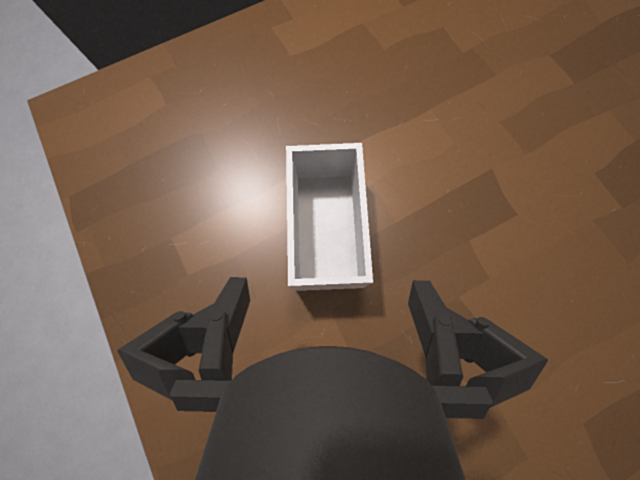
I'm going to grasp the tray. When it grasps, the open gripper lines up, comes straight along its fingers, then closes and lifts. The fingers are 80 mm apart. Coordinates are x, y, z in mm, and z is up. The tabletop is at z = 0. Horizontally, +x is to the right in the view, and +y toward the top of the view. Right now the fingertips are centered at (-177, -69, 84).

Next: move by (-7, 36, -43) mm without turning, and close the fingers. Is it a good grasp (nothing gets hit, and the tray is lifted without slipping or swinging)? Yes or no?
Yes

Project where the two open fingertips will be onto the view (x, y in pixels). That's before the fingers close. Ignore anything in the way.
(257, 239) and (377, 240)

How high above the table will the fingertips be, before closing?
41 mm

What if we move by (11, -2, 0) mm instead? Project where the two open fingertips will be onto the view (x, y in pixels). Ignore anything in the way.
(270, 292) and (432, 295)

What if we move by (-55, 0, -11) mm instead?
(151, 291) and (299, 293)

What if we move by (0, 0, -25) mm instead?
(259, 292) and (398, 295)

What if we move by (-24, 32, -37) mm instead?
(229, 243) and (353, 245)

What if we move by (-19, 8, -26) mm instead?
(228, 279) and (364, 281)

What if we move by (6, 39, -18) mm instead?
(270, 224) and (406, 225)

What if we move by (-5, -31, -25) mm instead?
(248, 349) and (392, 352)

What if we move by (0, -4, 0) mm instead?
(248, 297) and (410, 300)
